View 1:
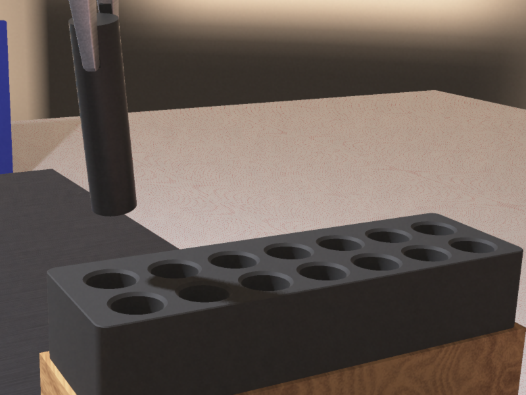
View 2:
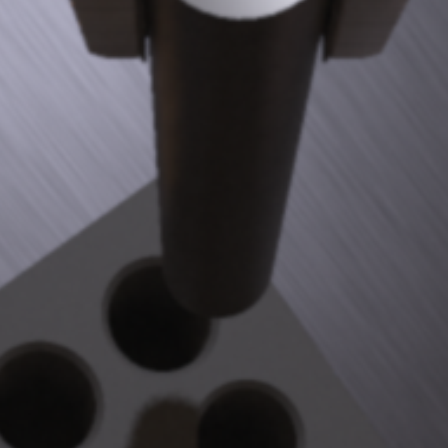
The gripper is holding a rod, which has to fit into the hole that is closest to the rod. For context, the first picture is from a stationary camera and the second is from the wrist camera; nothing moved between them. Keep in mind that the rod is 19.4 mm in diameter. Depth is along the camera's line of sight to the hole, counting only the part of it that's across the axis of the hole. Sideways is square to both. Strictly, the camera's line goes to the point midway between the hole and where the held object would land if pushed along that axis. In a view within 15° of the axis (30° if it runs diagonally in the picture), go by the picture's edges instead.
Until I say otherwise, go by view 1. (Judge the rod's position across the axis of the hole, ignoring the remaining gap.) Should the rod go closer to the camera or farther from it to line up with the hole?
Closer

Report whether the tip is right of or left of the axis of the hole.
Right

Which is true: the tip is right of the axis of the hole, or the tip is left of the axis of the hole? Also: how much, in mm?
Right, 2 mm

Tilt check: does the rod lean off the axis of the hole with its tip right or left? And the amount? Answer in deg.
Right, 5°

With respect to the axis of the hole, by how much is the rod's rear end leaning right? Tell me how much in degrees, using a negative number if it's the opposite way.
-5

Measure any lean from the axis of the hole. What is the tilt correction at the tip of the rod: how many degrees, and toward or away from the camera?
10° toward the camera

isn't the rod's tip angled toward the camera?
no
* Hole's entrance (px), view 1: (111, 278)
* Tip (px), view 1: (114, 205)
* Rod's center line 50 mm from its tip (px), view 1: (102, 95)
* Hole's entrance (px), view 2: (161, 317)
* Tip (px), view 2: (217, 263)
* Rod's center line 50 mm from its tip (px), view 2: (229, 101)
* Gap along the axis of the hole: 32 mm
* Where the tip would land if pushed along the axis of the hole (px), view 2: (183, 319)
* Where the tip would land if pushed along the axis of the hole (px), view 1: (115, 274)
